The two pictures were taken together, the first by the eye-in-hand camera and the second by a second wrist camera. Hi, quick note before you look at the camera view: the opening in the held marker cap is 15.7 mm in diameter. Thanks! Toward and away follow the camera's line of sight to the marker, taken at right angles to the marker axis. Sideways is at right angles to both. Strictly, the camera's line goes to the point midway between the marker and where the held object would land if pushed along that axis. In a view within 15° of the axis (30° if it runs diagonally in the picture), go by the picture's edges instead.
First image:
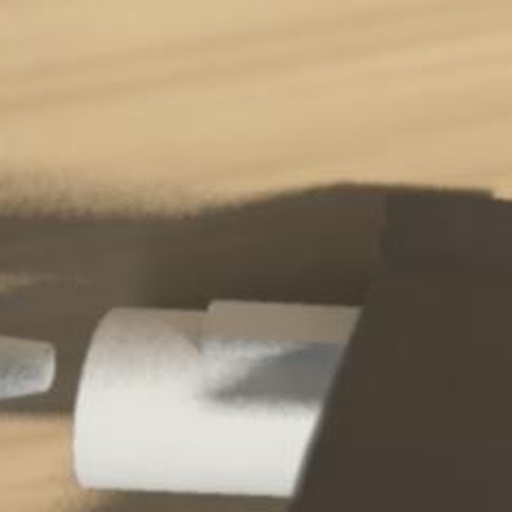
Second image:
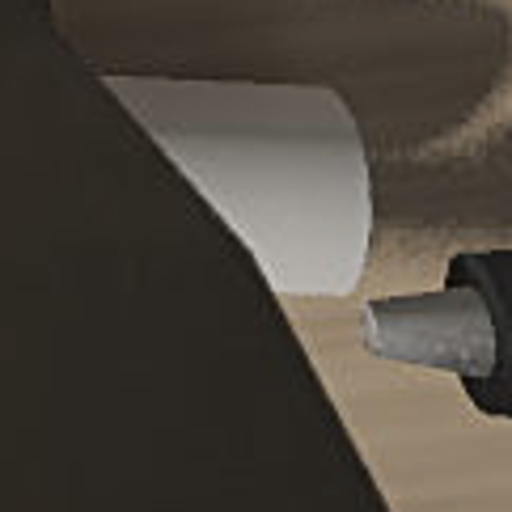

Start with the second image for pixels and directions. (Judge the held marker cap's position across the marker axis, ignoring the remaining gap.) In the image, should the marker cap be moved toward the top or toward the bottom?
Bottom
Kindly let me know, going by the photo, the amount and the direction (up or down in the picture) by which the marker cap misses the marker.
Up, 11.9 mm
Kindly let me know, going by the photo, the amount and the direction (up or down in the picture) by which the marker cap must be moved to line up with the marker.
Down, 11.9 mm
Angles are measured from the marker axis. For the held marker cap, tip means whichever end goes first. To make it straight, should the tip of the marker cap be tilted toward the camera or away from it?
The tip should be tilted 3° toward the camera.
